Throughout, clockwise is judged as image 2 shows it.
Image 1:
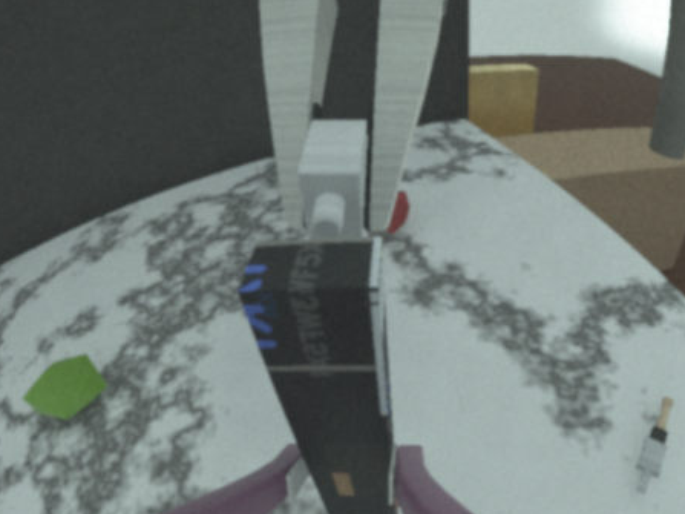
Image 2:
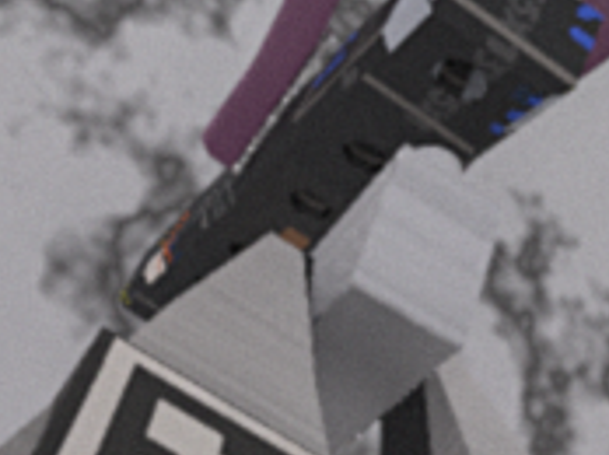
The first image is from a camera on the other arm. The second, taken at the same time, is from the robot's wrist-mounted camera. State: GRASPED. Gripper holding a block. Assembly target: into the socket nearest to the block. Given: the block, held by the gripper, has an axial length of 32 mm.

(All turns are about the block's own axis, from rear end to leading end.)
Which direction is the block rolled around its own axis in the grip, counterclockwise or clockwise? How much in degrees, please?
1° counterclockwise
